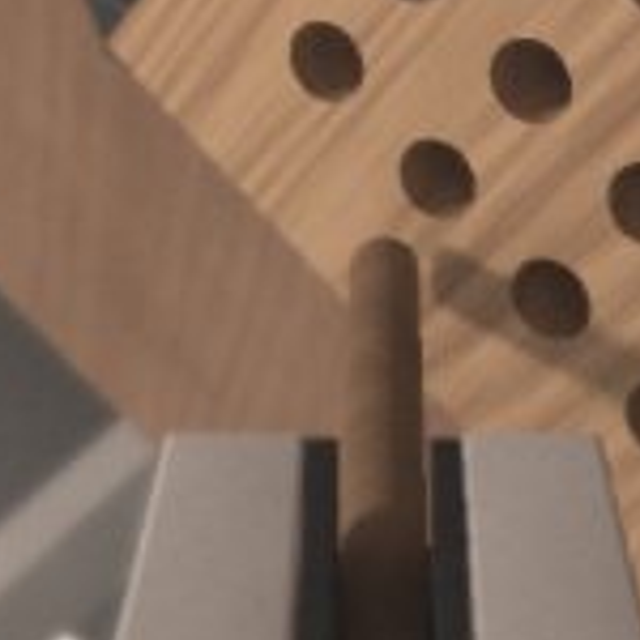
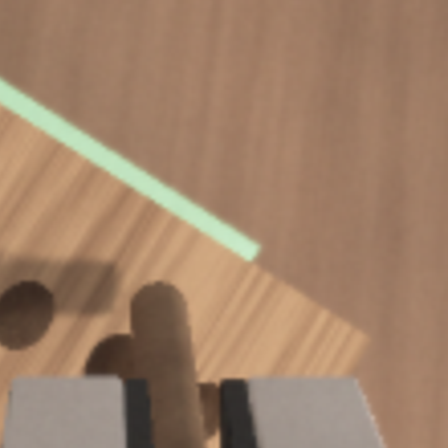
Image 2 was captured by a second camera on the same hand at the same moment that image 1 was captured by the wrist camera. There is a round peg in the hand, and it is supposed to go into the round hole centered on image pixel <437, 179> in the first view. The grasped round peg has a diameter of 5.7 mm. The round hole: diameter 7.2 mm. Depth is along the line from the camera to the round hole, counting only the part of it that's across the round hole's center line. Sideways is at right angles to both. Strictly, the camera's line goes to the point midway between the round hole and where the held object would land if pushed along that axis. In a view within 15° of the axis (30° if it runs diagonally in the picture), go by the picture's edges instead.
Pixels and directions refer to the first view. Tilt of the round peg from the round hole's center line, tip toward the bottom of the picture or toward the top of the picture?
up
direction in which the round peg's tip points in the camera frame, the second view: [-0.01, -0.27, 0.96]
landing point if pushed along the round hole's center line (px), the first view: (404,249)
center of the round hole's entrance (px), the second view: (114,366)
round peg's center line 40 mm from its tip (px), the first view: (384,564)
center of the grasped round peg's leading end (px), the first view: (384,266)
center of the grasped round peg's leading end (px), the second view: (158,307)
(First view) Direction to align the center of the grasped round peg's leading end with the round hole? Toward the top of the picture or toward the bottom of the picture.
up
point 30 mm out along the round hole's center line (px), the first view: (229,344)
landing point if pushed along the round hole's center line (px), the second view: (140,294)
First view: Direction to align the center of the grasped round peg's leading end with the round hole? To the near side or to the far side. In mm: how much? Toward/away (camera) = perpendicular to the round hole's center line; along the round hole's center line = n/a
near side, 7.2 mm
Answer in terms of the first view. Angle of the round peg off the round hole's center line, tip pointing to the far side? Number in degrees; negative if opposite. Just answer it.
22
